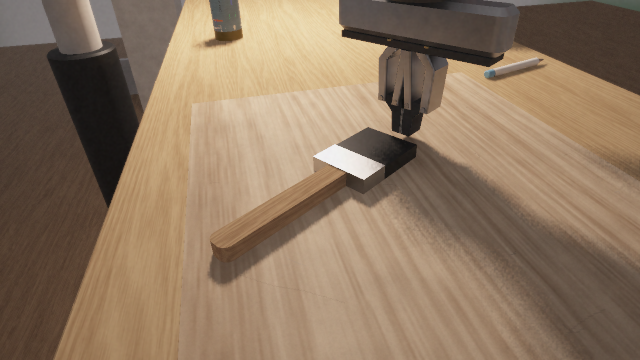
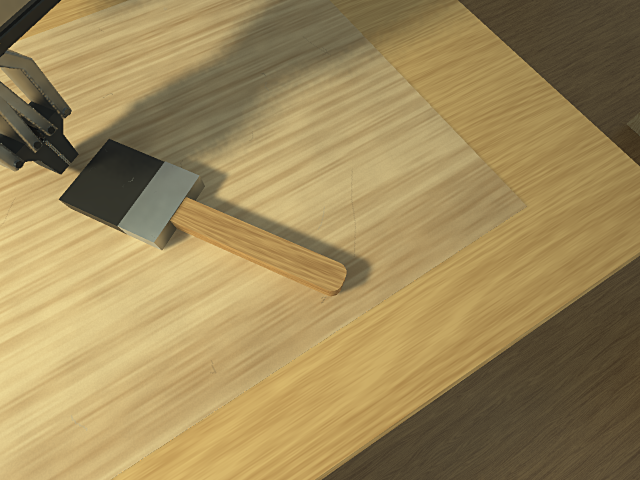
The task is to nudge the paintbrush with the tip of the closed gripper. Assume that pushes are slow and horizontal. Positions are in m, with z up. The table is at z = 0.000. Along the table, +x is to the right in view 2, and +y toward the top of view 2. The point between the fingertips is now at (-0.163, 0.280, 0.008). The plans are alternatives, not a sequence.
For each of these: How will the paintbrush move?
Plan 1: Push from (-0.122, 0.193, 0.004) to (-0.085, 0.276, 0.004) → It slides, and turns clockwise by about 30° (seen from above).
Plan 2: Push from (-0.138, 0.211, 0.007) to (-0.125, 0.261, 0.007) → It slides, and turns clockwise by about 20° (seen from above).
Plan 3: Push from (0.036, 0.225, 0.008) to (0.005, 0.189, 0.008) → It slides, and turns clockwise by about 15° (seen from above).
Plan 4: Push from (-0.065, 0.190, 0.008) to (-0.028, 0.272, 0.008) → It slides, and turns counterclockwise by about 45° (seen from above).
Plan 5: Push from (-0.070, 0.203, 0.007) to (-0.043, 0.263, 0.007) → It slides, and turns counterclockwise by about 35° (seen from above).
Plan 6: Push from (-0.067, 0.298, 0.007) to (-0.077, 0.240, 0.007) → It slides along with almost no turn.
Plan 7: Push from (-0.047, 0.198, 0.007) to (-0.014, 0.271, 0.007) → It slides, and turns counterclockwise by about 45° (seen from above).
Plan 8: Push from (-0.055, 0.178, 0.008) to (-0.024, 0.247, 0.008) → It slides, and turns counterclockwise by about 30° (seen from above).
